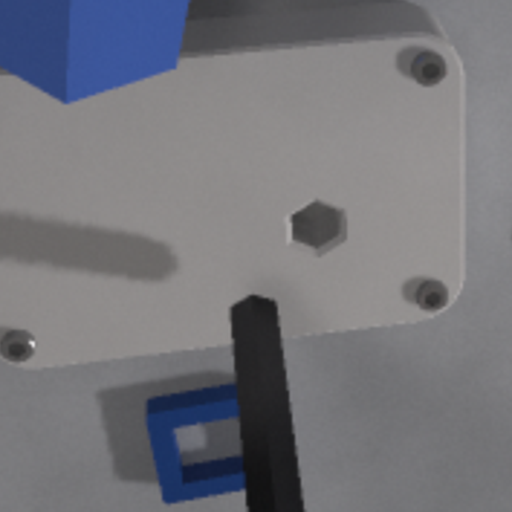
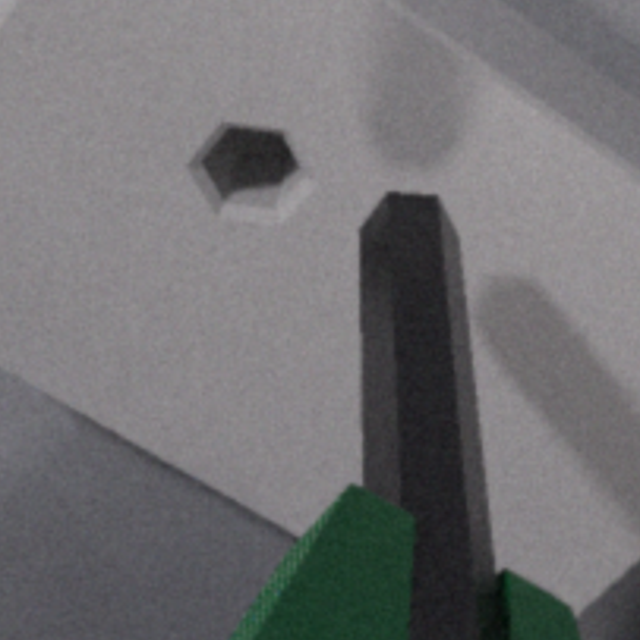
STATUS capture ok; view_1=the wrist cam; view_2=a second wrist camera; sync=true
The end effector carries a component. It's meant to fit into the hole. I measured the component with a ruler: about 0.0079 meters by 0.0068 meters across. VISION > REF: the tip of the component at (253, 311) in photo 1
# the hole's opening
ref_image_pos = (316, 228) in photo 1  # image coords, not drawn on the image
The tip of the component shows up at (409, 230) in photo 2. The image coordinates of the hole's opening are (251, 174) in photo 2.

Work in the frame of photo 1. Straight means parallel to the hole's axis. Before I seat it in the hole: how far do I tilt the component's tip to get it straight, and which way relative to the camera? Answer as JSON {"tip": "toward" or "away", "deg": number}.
{"tip": "away", "deg": 9}
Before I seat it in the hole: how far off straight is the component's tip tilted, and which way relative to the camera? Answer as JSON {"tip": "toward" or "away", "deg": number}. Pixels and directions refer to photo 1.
{"tip": "toward", "deg": 9}
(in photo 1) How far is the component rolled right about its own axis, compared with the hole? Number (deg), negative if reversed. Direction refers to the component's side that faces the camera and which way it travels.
-1
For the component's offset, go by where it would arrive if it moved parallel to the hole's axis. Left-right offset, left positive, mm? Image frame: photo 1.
11.1 mm
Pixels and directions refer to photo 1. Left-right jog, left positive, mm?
-11.1 mm
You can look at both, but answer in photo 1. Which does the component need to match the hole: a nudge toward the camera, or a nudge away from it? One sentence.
It needs a nudge toward the camera.
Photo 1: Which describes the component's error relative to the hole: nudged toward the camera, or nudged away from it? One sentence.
It's nudged away from the camera.
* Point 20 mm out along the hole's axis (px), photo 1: (333, 307)
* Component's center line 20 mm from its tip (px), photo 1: (265, 420)
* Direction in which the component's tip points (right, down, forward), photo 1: [-0.15, -0.52, 0.84]
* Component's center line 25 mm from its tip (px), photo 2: (418, 386)
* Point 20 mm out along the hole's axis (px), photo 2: (218, 315)
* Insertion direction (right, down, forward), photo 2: [0.00, -0.63, 0.78]
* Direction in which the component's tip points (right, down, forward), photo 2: [-0.10, -0.52, 0.85]
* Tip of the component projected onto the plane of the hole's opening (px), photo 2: (415, 179)
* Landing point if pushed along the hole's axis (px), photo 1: (250, 280)
